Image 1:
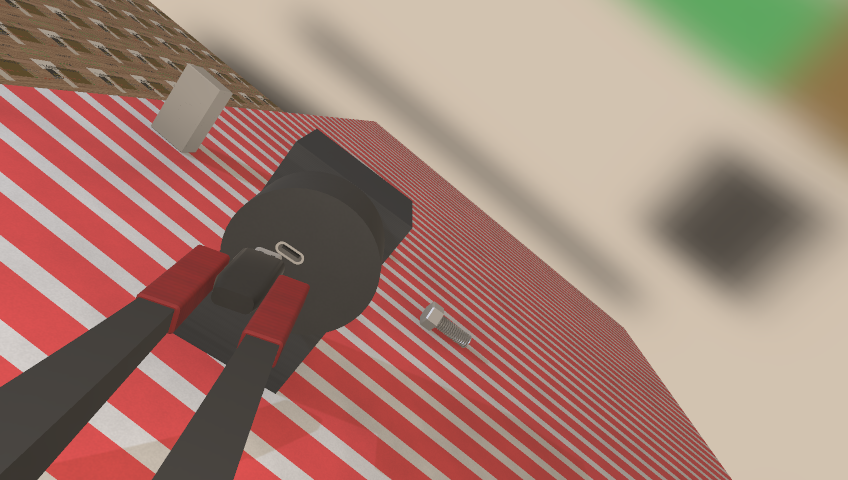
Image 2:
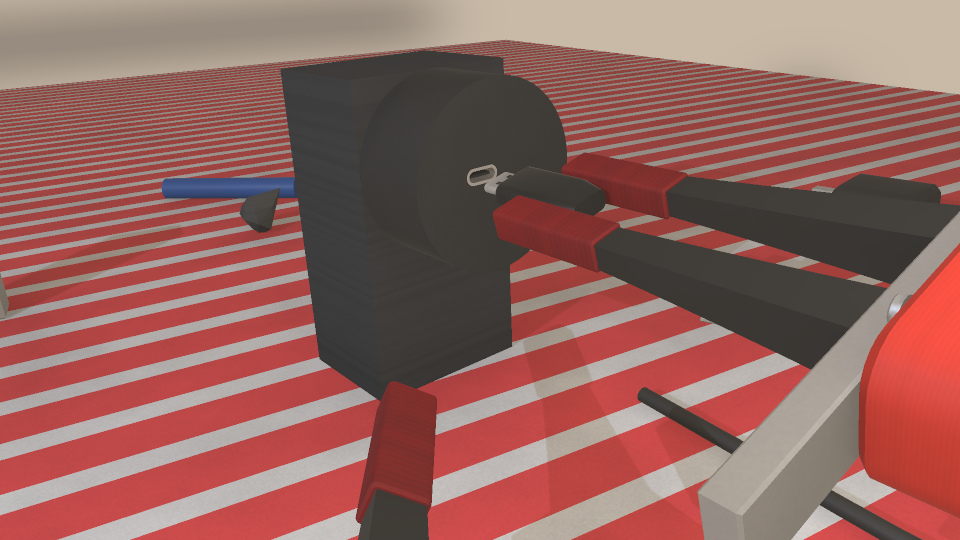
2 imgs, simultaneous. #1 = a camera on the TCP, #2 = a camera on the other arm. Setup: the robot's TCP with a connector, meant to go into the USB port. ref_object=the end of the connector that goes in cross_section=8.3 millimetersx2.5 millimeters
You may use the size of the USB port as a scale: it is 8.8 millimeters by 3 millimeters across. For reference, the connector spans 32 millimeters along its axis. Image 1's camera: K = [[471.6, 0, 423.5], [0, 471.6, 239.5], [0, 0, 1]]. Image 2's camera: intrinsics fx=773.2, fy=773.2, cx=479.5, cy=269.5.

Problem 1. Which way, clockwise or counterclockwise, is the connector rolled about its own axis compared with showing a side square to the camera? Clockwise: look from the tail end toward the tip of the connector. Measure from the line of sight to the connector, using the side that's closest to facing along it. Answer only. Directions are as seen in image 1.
Counterclockwise

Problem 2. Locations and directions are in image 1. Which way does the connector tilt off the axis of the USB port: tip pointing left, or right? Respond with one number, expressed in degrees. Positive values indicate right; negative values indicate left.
0

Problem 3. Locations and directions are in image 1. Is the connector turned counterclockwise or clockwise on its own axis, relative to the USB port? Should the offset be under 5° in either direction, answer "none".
Counterclockwise

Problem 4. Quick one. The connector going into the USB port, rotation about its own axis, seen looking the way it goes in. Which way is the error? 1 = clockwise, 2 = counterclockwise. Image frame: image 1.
2

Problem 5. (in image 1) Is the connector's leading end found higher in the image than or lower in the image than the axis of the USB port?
Higher
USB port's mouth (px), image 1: (289, 253)
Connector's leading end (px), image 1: (269, 253)
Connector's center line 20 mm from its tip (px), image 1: (247, 281)
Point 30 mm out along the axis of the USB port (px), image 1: (263, 292)
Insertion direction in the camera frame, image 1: [-0.03, -0.34, 0.94]
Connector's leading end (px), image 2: (496, 181)
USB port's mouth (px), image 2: (482, 175)
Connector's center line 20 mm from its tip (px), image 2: (552, 197)
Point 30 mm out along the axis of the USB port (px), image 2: (563, 196)
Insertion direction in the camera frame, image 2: [-0.64, -0.26, 0.72]
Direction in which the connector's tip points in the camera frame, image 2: [-0.64, -0.26, 0.72]
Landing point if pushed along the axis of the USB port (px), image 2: (466, 173)
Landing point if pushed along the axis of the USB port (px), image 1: (278, 240)
